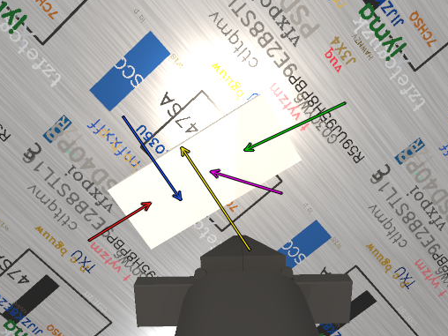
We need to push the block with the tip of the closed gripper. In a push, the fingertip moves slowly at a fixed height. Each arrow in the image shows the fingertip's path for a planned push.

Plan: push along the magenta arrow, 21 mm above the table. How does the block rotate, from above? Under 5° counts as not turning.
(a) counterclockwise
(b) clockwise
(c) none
a
